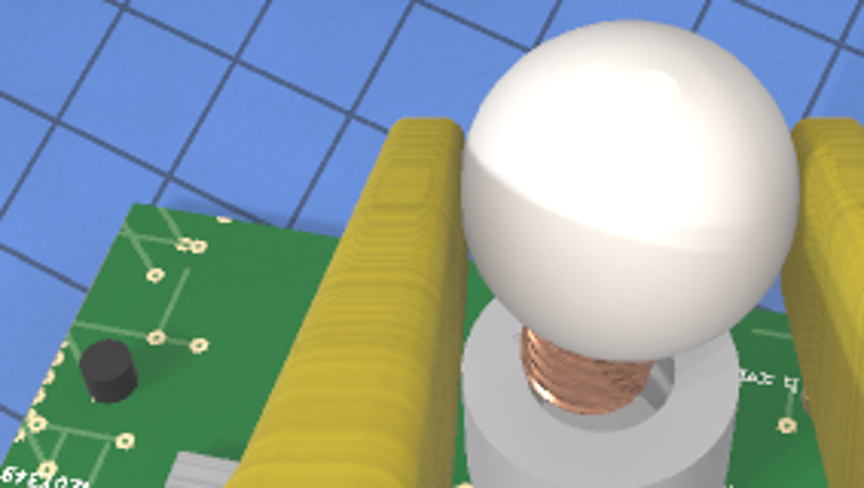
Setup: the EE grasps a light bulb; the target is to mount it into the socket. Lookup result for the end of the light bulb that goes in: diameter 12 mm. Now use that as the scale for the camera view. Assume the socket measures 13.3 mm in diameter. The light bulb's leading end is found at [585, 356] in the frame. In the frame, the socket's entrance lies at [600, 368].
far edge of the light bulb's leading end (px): [588, 299]
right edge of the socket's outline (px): [675, 371]
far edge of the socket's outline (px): [602, 308]
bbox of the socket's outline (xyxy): [526, 308, 675, 432]
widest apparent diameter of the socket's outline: 149 px
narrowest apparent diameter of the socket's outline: 123 px
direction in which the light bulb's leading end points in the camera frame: [-0.10, 0.57, 0.81]
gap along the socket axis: 2.3 mm
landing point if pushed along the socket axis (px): [585, 371]

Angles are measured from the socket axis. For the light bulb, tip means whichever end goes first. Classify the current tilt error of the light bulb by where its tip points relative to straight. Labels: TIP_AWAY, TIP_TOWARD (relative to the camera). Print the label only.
TIP_AWAY

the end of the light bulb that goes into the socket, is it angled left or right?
left

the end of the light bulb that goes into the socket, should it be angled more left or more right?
right

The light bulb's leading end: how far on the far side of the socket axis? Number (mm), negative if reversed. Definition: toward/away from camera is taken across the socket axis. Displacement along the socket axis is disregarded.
-0.4
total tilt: 10 deg
